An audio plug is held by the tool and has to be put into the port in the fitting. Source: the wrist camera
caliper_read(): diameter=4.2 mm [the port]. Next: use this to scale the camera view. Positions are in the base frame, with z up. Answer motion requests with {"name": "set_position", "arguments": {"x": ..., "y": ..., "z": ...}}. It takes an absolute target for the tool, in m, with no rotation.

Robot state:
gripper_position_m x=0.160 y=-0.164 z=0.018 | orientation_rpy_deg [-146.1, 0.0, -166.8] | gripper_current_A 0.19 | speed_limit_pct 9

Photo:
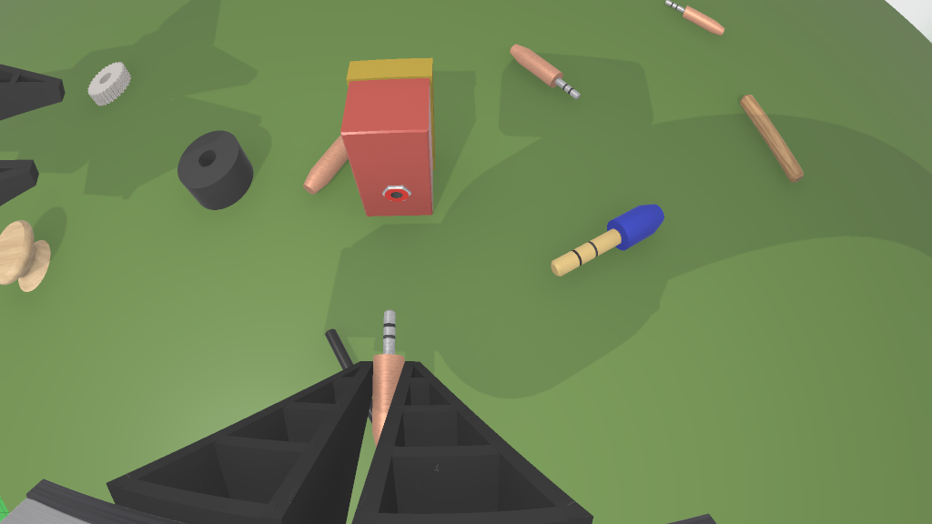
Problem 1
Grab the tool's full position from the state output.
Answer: x=0.160 y=-0.164 z=0.018
